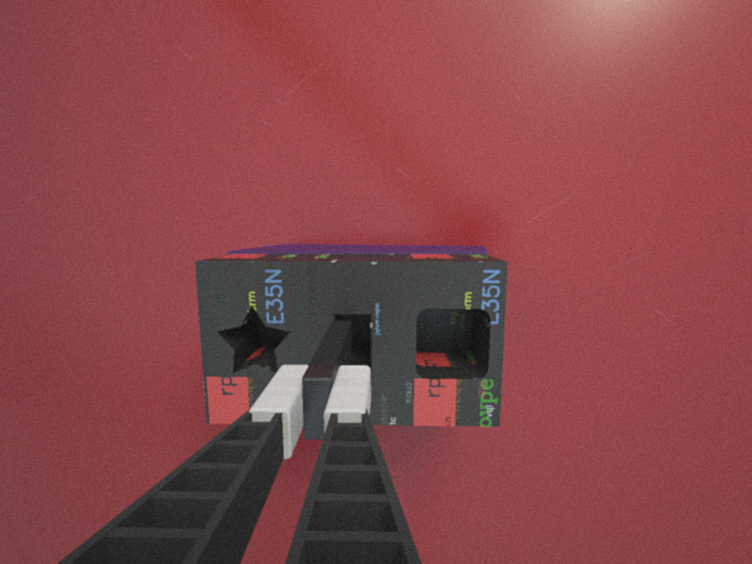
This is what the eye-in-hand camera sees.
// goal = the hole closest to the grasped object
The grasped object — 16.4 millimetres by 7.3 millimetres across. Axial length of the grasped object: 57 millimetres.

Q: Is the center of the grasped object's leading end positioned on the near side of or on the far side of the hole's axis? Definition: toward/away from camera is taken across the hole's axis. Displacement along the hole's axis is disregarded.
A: near side

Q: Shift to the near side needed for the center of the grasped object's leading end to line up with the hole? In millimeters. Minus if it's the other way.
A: -1.1
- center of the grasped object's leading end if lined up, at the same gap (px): [352, 346]

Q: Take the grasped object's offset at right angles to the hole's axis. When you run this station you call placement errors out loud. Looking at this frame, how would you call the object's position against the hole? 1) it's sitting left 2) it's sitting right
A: 1
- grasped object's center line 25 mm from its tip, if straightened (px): [334, 363]
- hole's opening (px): [352, 343]
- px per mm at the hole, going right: 2.5
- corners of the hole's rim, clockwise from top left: [334, 315], [370, 315], [370, 371], [335, 371]

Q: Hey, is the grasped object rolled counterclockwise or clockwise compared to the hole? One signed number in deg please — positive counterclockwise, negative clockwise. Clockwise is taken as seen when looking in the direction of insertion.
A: 0
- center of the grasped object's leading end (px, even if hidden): [342, 340]
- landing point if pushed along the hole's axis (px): [343, 338]
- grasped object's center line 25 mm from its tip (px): [334, 363]
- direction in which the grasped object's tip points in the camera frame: [0.02, -0.15, 0.99]
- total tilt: 0°
